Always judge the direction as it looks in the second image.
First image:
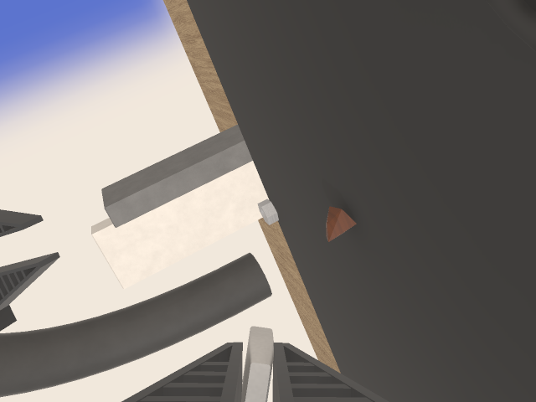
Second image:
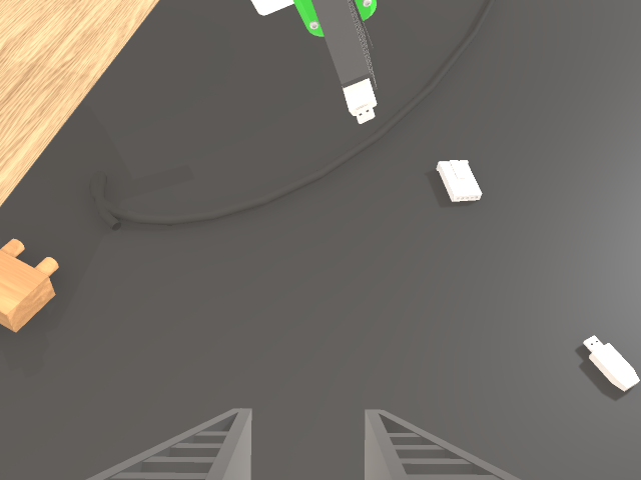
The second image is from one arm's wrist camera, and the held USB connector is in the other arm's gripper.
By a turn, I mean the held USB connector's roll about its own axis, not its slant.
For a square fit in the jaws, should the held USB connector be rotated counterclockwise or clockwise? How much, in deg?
clockwise, 8°
